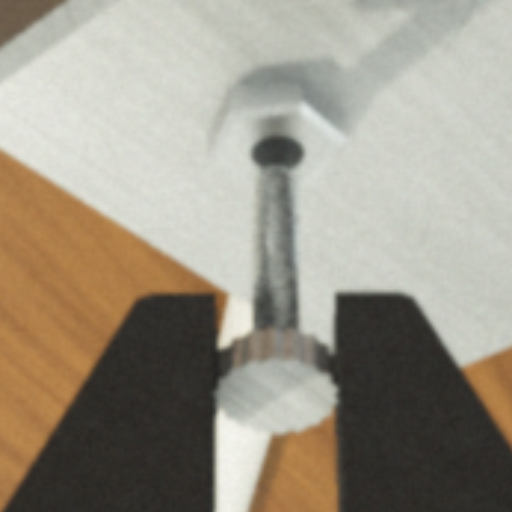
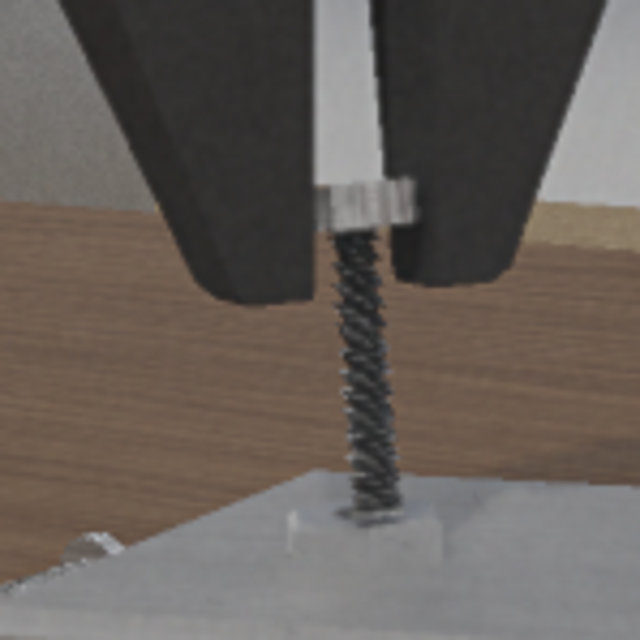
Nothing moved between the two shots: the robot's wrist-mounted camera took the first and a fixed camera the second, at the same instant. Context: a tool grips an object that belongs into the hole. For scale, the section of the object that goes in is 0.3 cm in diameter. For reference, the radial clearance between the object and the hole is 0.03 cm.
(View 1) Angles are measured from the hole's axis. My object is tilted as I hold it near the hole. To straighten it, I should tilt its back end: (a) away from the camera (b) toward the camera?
a
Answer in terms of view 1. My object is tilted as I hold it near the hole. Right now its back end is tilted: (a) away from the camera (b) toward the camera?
b
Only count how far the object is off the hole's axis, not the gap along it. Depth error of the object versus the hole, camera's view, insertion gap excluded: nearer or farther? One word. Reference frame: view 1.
farther
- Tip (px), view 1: (275, 181)
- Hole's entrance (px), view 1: (277, 153)
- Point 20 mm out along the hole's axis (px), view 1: (280, 423)
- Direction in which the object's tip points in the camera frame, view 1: [-0.02, -0.76, 0.65]
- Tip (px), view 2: (378, 514)
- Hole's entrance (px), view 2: (363, 512)
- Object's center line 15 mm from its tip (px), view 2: (354, 238)
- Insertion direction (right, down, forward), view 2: [0.03, 1.00, 0.06]
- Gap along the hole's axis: 0.3 mm
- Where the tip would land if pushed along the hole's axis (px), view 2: (378, 520)
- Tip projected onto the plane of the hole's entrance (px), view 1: (275, 177)
